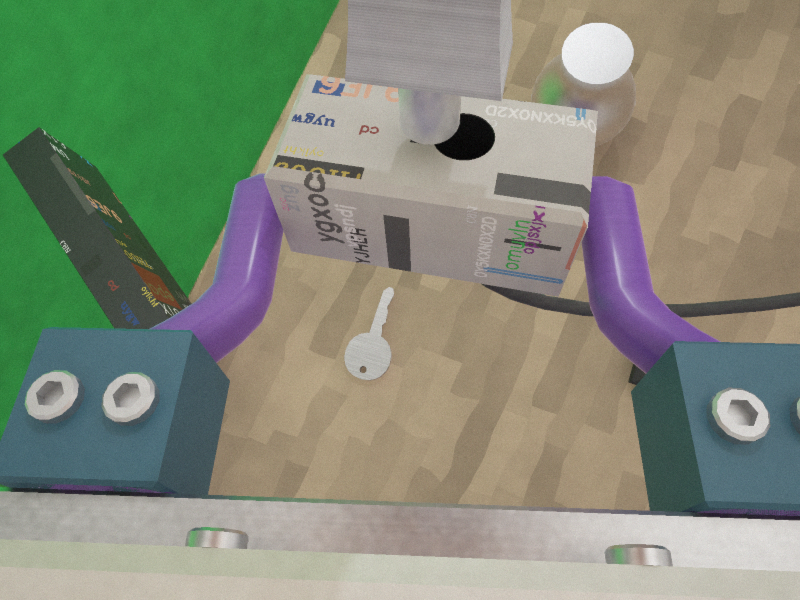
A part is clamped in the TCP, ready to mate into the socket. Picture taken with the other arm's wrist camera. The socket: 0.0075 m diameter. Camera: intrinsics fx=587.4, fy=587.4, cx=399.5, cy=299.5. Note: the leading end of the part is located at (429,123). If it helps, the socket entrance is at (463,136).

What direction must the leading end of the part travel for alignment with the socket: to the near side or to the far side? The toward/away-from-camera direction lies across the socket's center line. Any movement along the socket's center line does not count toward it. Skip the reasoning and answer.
Far side
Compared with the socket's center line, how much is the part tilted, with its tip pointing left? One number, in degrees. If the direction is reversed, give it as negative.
0
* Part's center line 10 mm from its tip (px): (430,51)
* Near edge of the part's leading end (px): (428,145)
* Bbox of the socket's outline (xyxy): [433, 113, 494, 159]
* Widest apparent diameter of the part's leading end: 59 px
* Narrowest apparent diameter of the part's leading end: 44 px
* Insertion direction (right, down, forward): [0.04, 0.47, 0.88]
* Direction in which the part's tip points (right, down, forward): [0.04, 0.47, 0.88]
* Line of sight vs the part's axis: 45°
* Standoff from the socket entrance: 2.8 mm
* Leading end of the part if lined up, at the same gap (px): (464,119)
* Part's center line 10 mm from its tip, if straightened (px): (430,51)
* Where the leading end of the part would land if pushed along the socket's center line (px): (429,140)
